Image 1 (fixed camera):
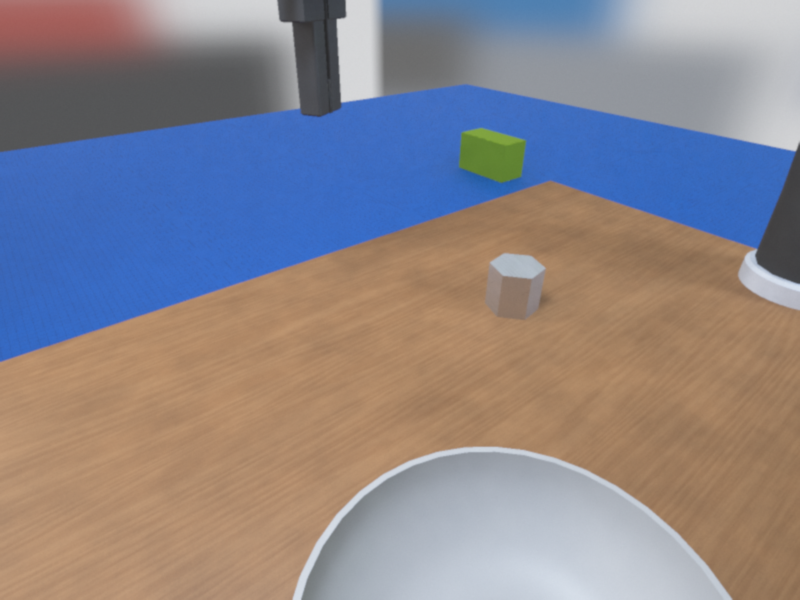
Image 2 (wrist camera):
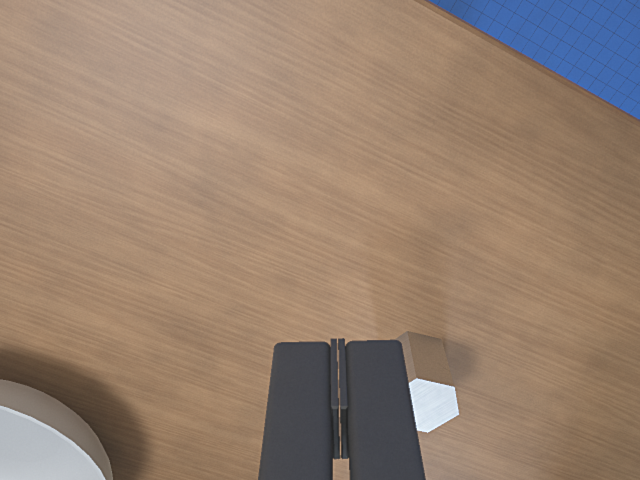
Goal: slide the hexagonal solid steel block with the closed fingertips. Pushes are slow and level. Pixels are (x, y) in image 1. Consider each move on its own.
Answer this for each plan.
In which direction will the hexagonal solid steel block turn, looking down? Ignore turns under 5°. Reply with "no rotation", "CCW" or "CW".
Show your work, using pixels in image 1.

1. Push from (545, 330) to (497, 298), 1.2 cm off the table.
Center of mass: (514, 286)
Looking along the push, its line passes 1.6 cm left of the center of mass.
Pushing on the left turns it clockwise.
Answer: CW

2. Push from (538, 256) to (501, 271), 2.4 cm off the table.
Center of mass: (514, 286)
Looking along the push, its line passes 1.9 cm right of the center of mass.
Pushing on the right turns it counterclockwise.
Answer: CCW

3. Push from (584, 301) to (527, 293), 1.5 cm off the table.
Center of mass: (514, 286)
The line of the push goes through the center of mass.
That leaves almost no lever to turn it.
Answer: no rotation

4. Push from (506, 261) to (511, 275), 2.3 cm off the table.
Center of mass: (514, 286)
The line of the push goes through the center of mass.
That leaves almost no lever to turn it.
Answer: no rotation
